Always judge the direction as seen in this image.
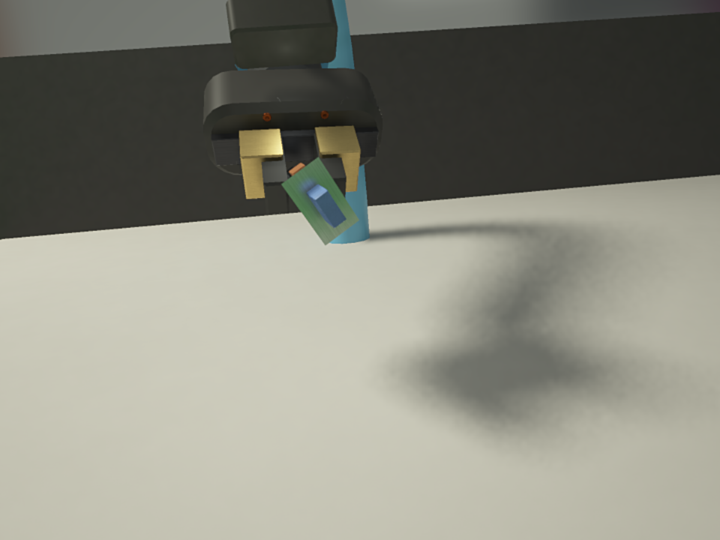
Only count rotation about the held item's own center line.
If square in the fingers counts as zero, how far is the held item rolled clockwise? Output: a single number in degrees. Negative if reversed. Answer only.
-31
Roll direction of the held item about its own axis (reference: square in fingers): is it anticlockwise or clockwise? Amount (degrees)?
anticlockwise, 31°
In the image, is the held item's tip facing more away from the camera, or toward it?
toward
